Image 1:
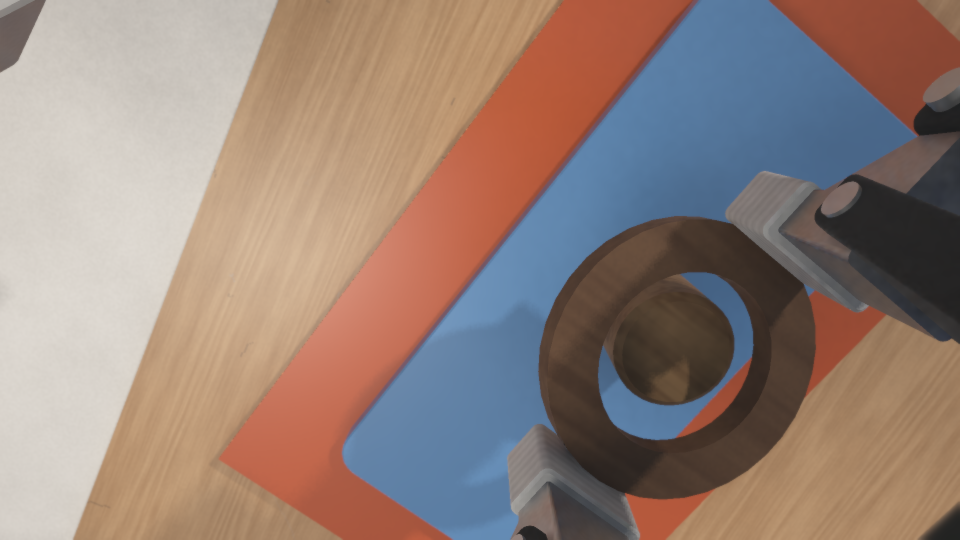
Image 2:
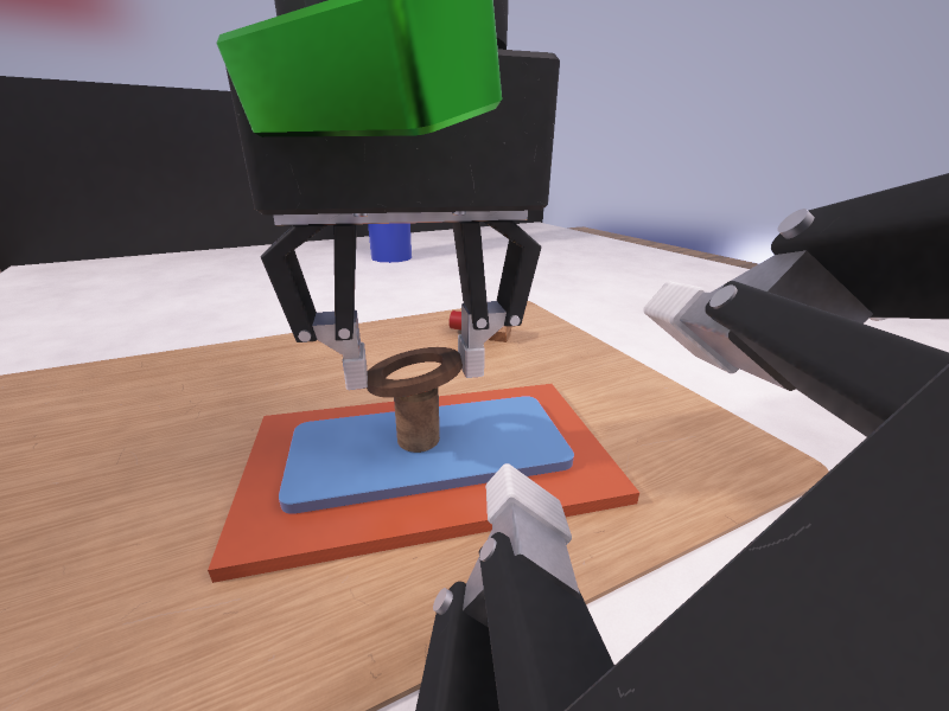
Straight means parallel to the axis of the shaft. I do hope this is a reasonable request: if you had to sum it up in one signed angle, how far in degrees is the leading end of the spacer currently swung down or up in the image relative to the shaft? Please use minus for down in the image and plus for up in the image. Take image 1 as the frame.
-3°

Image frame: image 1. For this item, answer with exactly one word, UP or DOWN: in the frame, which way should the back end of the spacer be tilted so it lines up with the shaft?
DOWN

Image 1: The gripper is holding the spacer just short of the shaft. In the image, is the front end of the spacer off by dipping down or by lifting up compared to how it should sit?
down

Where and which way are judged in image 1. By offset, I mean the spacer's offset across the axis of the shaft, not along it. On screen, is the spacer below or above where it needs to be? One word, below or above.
above

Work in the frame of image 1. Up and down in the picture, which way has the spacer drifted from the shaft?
Up

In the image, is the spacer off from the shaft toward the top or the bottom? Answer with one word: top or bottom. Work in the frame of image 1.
top

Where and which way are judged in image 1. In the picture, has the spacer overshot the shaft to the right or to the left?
It has overshot to the left.

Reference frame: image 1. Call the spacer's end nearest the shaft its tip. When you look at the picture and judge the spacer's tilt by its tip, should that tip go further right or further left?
The tip should go further right.
